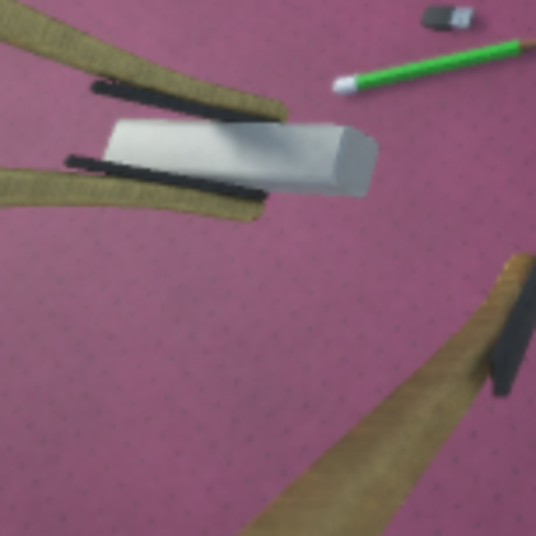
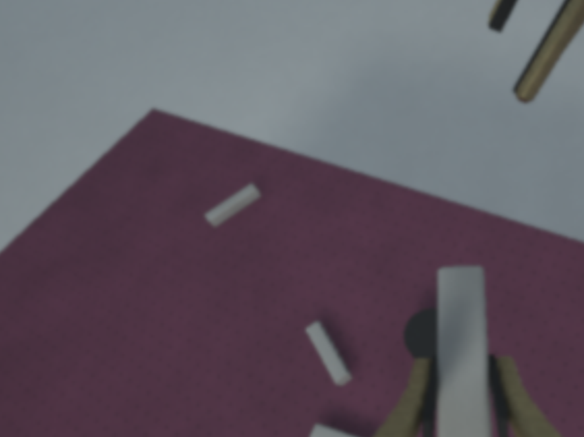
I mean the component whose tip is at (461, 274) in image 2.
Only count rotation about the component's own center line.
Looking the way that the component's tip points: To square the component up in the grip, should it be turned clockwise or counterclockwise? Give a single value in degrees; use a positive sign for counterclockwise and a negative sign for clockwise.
-2
